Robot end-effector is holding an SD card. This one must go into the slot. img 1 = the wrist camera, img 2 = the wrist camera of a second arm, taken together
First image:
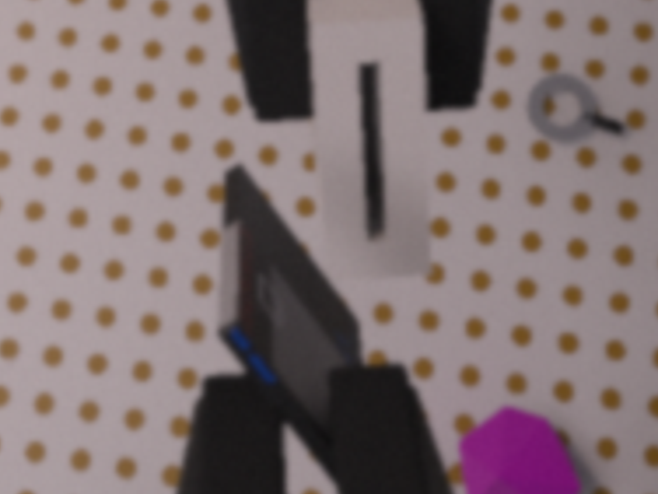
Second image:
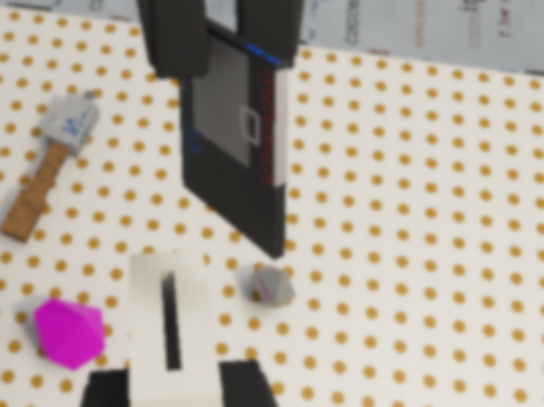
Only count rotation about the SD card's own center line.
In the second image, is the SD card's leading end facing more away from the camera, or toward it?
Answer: away

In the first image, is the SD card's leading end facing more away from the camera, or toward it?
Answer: away

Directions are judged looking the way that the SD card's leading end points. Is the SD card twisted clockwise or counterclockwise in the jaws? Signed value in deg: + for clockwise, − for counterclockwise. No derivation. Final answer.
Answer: -30.1

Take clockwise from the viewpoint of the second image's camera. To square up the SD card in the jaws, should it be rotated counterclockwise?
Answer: no
